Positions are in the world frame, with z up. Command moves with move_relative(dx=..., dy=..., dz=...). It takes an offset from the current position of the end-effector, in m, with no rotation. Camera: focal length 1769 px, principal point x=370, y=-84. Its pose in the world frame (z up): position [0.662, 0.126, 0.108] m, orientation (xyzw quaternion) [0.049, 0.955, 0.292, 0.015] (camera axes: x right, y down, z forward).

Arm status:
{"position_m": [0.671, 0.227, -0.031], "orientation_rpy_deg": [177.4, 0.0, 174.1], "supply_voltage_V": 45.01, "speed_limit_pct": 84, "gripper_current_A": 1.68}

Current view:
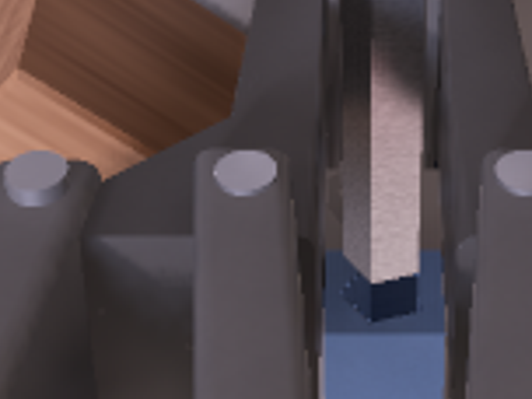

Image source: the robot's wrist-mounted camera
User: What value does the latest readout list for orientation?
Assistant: [177.4, 0.0, 174.1]

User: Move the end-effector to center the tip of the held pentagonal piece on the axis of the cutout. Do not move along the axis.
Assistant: move_relative(dx=0.000, dy=0.000, dz=0.000)
